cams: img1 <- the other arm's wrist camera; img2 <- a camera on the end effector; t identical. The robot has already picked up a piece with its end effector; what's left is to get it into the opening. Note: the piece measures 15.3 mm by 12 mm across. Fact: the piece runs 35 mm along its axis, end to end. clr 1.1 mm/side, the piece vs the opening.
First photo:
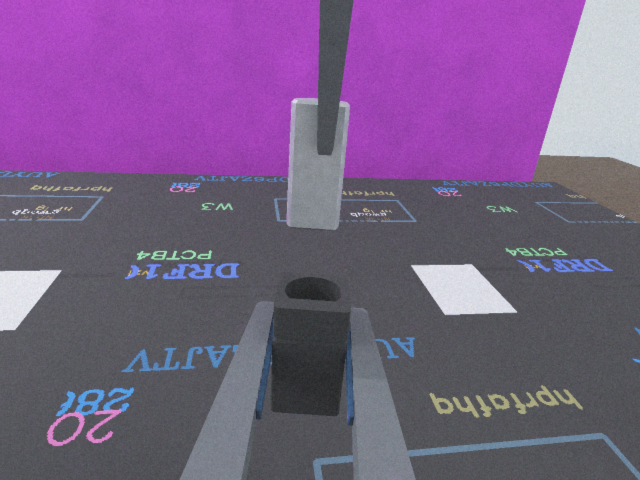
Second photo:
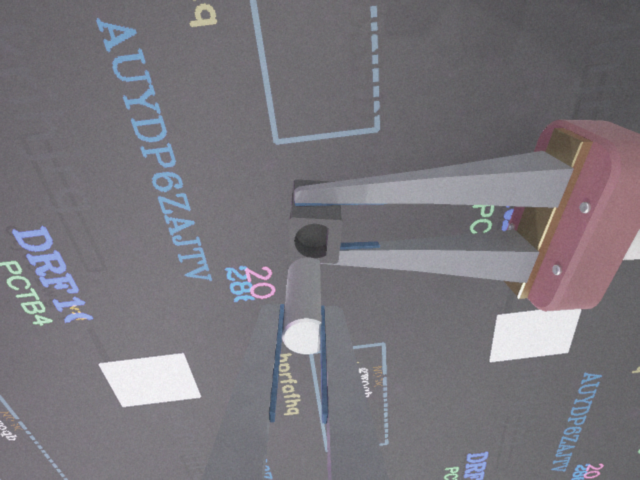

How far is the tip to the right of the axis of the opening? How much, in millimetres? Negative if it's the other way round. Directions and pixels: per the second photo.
-2.7
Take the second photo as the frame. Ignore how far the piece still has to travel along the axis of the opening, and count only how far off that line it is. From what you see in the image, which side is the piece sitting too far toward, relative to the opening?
The left
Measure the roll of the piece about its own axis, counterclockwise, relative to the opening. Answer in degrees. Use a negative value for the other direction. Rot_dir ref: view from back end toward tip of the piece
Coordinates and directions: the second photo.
+1
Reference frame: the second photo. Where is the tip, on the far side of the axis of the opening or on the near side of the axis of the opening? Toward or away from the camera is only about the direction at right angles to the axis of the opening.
Far side
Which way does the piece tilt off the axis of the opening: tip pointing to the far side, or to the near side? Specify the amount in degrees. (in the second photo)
0°
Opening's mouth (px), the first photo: (313, 290)
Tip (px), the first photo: (312, 225)
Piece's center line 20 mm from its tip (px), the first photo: (317, 157)
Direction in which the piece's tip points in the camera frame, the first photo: [-0.07, 0.92, 0.39]
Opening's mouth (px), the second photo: (314, 241)
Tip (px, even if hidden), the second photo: (307, 272)
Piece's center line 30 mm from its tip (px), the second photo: (306, 327)
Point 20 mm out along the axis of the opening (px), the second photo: (314, 269)
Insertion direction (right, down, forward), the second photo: [-0.01, -0.53, 0.85]
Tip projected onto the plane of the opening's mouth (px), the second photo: (308, 244)
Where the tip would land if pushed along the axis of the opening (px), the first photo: (308, 286)
